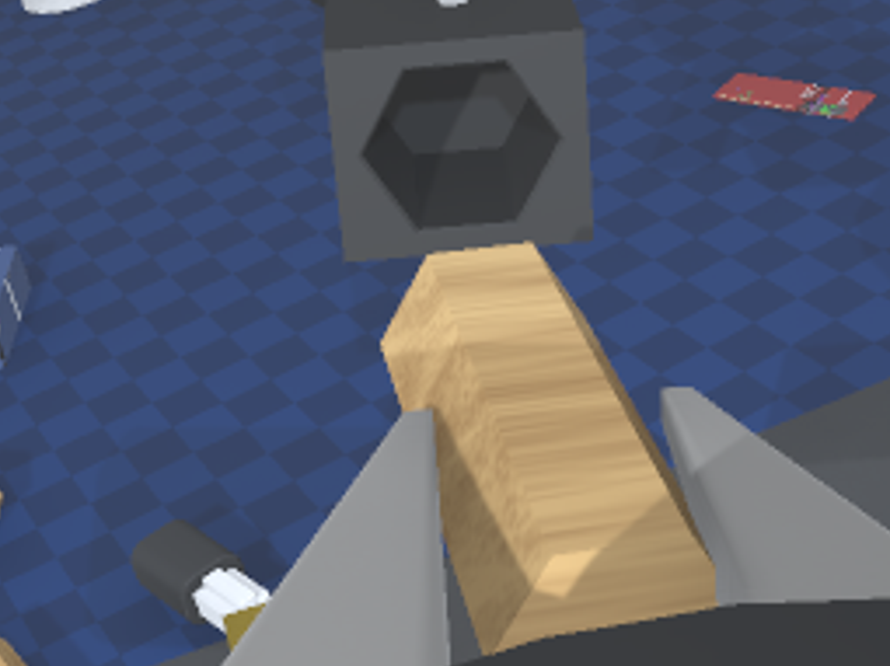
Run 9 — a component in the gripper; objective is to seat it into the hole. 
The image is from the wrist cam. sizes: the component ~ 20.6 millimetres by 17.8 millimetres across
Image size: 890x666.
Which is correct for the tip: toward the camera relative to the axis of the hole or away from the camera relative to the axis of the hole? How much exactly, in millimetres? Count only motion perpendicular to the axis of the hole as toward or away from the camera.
away, 2.0 mm
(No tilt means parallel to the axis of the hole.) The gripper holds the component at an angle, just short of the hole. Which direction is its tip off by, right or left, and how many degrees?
Left, 8 degrees
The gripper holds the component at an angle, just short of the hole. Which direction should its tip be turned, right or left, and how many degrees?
Right, 8 degrees
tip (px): [483, 330]
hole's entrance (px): [461, 148]
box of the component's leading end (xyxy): [386, 243, 578, 413]
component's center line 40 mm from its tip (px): [581, 551]
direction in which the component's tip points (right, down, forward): [-0.17, -0.37, 0.91]
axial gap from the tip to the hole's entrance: 43.4 mm
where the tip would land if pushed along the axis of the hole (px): [461, 164]
